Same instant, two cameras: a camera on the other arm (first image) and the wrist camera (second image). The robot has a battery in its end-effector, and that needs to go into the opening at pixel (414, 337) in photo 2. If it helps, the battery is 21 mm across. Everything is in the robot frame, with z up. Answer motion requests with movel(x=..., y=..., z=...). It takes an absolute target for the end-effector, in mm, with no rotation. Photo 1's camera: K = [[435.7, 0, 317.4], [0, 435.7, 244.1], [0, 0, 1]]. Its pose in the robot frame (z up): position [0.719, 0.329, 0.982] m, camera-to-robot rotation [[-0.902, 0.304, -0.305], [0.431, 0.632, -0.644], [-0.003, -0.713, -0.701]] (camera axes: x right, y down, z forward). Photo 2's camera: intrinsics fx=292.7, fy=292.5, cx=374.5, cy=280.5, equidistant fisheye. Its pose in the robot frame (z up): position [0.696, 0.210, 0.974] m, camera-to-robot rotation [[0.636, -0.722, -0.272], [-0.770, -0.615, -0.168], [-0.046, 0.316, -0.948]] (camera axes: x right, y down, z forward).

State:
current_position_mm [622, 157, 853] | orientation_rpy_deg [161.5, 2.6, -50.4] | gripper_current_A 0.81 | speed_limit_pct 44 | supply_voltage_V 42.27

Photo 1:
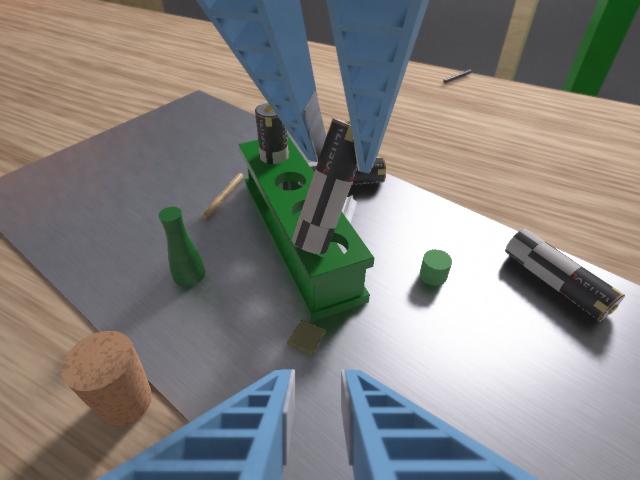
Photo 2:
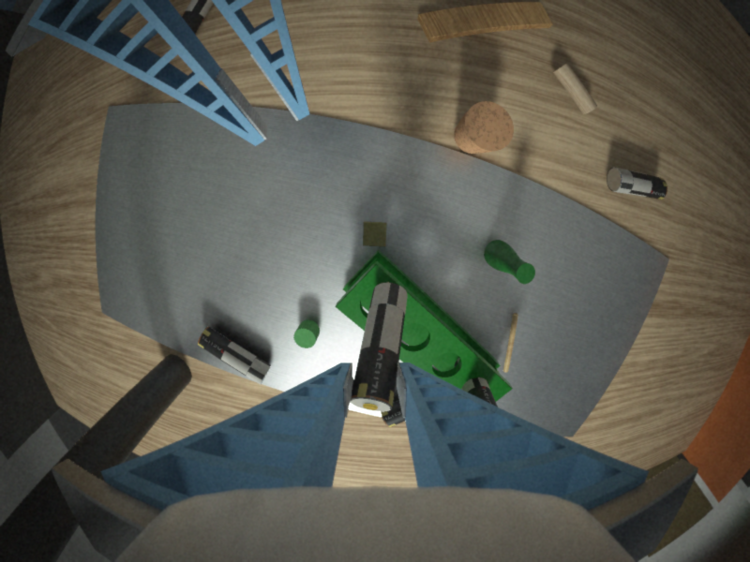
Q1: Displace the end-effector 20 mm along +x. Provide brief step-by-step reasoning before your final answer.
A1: Now at [622, 157, 853]
Move by [20, 0, 0]
x: 622 + 20 = 642
y: 157 + 0 = 157
z: 853 + 0 = 853
So: movel(x=642, y=157, z=853)
